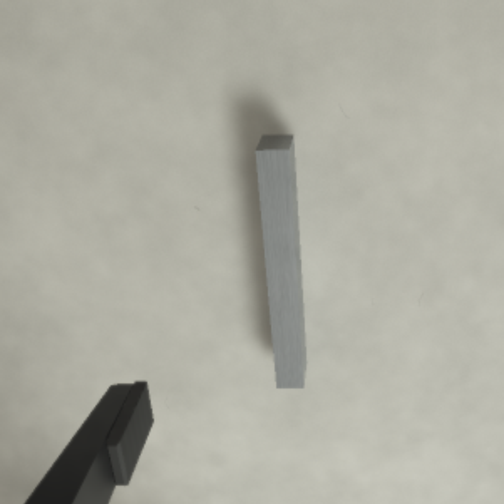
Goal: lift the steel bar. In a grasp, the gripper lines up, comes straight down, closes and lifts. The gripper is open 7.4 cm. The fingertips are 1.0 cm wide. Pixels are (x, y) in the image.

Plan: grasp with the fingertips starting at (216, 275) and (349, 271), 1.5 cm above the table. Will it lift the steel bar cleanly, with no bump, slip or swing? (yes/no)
yes
